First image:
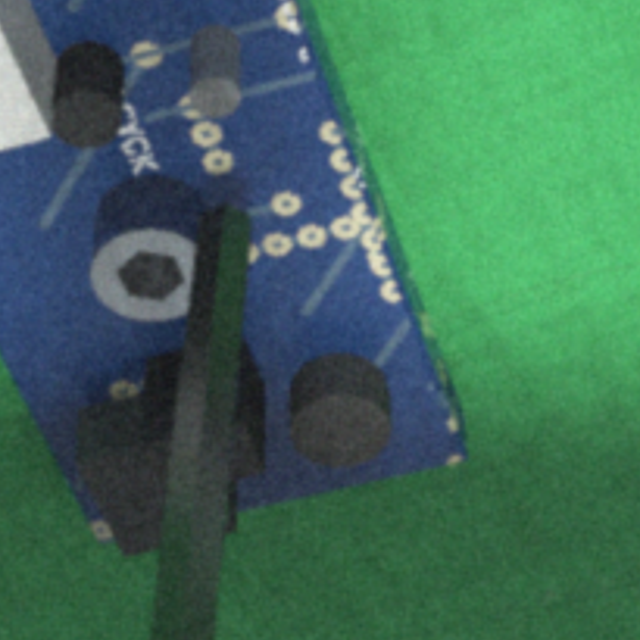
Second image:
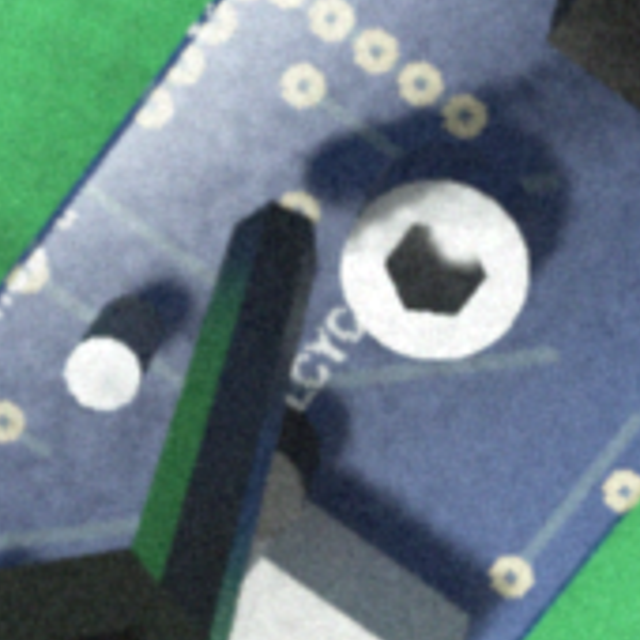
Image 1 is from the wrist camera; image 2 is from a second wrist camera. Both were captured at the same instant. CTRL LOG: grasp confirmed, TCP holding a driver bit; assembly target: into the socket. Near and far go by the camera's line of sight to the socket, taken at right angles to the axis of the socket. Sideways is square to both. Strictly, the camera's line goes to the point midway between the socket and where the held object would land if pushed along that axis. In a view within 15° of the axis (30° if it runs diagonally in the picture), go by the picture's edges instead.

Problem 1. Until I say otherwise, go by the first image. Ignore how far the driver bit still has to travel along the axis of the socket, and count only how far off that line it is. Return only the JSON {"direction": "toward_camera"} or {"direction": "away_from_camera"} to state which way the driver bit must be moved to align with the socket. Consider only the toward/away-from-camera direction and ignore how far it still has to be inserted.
{"direction": "away_from_camera"}
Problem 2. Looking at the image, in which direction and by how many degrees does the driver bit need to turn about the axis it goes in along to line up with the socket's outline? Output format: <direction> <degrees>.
counterclockwise 18.1
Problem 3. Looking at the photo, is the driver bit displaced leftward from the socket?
No
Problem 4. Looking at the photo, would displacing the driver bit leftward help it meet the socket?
Yes
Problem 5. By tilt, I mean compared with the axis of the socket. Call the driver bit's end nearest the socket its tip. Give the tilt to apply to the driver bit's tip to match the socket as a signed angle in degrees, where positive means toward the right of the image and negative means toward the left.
-3.6°
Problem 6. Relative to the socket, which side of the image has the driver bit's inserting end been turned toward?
Right
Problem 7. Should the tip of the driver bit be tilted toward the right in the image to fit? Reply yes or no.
no
